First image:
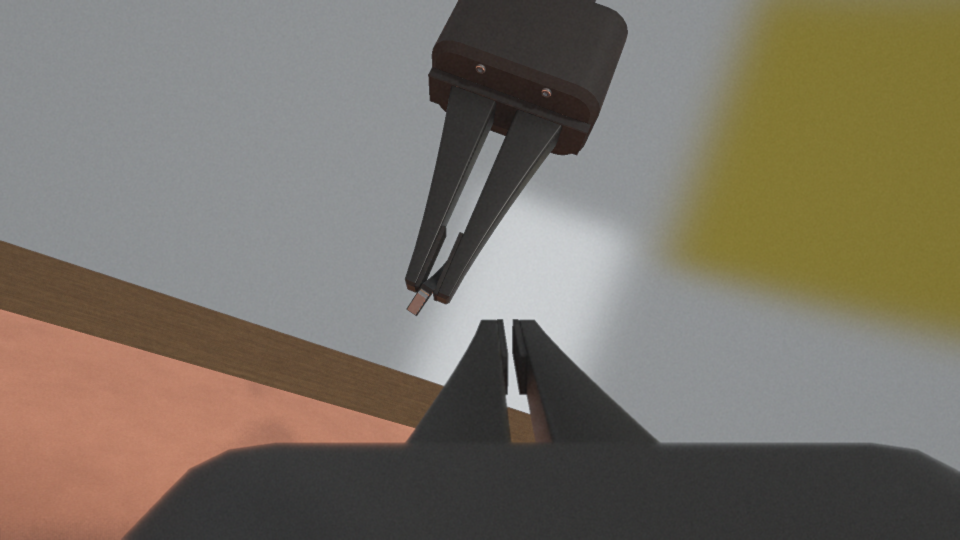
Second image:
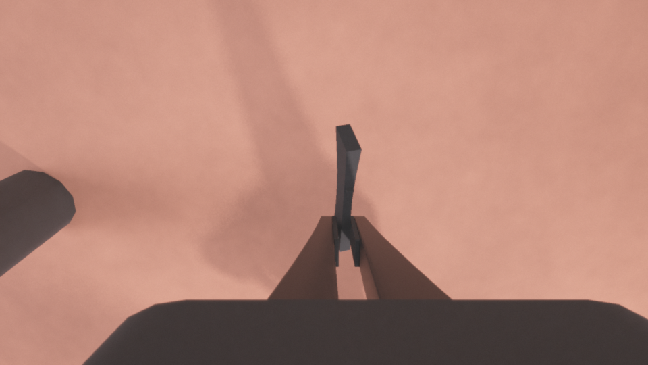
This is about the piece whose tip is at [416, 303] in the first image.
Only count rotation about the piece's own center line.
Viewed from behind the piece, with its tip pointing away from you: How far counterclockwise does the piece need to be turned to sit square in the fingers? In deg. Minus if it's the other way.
-14

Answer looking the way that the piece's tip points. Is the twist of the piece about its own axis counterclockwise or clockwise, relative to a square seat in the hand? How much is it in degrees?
14° counterclockwise
